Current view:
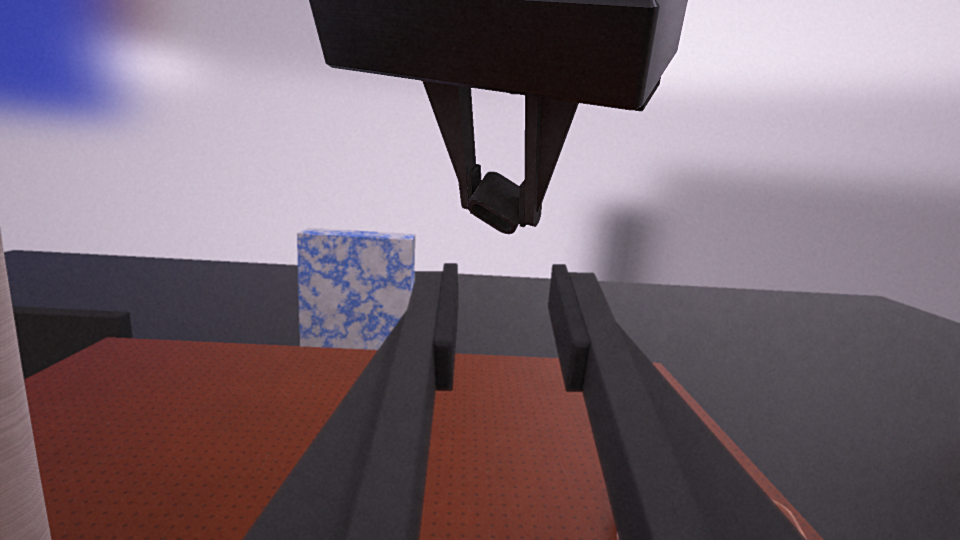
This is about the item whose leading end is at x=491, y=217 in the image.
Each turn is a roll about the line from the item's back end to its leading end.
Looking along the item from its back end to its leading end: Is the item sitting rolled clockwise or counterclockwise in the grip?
counterclockwise

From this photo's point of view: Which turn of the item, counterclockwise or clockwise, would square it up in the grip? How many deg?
31° counterclockwise

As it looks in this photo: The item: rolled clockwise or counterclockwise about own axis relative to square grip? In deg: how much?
31° clockwise

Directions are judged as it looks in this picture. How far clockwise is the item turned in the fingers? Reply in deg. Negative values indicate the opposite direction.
+31
